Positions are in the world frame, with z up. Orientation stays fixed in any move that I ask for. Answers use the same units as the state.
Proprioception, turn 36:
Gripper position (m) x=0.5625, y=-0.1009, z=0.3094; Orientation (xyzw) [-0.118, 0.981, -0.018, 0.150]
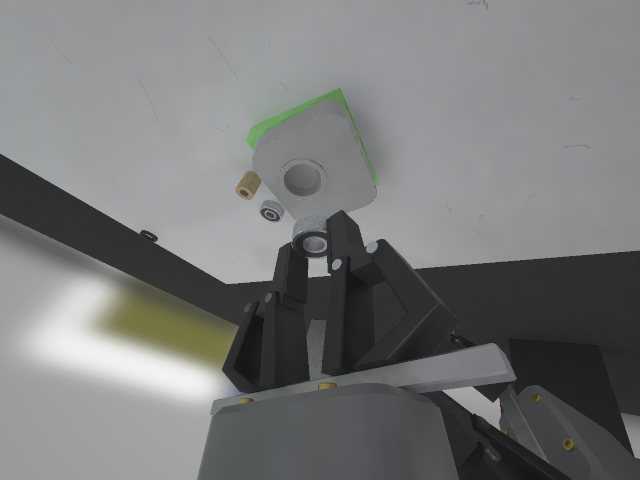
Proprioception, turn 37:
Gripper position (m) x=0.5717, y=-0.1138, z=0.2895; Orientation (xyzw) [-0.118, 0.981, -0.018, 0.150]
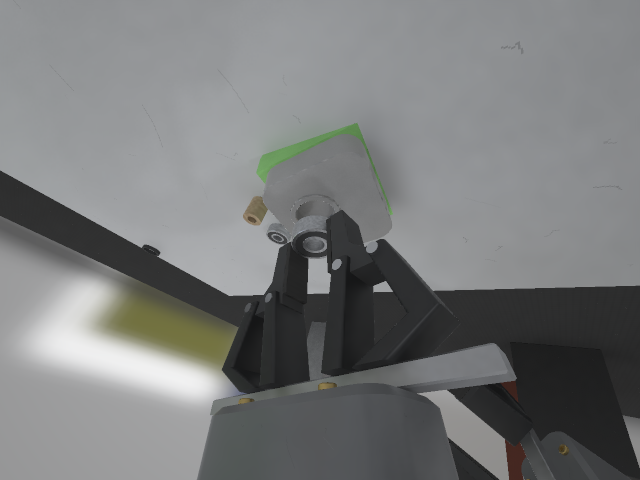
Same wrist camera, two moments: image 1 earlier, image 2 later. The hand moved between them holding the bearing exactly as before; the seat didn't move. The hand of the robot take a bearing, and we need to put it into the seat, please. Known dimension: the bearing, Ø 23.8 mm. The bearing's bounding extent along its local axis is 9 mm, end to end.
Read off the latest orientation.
[-0.118, 0.981, -0.018, 0.150]
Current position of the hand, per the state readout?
x=0.5717, y=-0.1138, z=0.2895
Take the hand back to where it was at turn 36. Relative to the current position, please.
x=-0.0092, y=0.0129, z=0.0199
